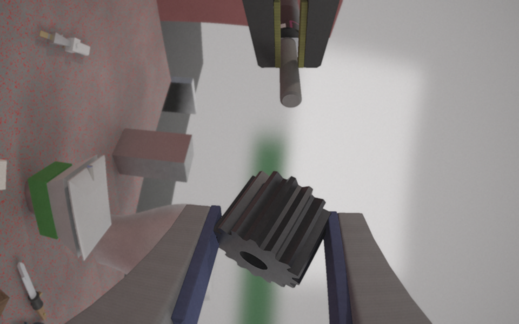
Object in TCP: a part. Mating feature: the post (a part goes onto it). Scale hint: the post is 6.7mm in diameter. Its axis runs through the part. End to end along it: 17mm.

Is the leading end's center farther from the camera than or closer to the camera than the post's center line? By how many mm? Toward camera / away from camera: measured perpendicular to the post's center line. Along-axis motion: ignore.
farther, 3.6 mm
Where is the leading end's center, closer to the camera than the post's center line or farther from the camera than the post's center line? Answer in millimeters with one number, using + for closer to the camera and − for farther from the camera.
-3.6
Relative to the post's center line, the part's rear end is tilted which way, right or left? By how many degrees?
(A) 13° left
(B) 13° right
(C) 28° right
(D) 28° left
D
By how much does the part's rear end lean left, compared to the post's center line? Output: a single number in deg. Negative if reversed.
28
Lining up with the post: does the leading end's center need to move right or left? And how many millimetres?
right, 1.5 mm
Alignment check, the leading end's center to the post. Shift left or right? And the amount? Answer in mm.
right, 1.5 mm
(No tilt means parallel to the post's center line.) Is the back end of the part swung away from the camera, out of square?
No
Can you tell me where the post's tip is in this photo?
(291, 101)
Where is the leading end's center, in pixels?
(288, 204)
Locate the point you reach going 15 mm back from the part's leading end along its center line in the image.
(257, 255)
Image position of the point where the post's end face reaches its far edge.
(291, 107)
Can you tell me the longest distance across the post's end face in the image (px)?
18 px
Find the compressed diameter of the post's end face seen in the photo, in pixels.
13 px
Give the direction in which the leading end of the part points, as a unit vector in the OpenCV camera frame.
[0.50, -0.66, 0.55]
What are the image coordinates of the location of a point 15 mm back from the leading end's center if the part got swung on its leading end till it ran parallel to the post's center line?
(289, 263)
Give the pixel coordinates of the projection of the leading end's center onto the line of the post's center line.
(295, 196)
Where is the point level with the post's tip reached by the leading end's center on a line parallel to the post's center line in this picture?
(286, 110)
